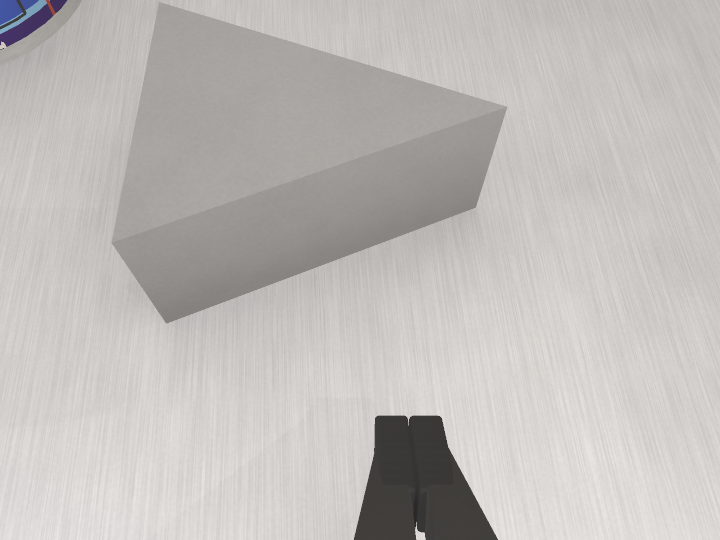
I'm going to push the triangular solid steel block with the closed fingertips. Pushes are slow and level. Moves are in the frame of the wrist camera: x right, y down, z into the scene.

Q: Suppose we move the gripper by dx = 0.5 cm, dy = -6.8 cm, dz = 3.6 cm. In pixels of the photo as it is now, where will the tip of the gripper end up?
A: (418, 118)

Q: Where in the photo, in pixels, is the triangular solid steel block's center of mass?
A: (272, 164)

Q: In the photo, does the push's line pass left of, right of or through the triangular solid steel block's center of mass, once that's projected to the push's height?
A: Right of it

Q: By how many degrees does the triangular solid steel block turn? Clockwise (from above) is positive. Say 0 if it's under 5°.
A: -27

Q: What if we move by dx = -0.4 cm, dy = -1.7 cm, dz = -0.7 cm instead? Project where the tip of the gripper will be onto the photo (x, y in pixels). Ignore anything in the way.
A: (385, 345)

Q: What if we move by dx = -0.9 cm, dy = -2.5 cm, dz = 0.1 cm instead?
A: (361, 302)

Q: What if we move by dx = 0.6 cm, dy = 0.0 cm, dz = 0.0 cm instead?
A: (442, 434)
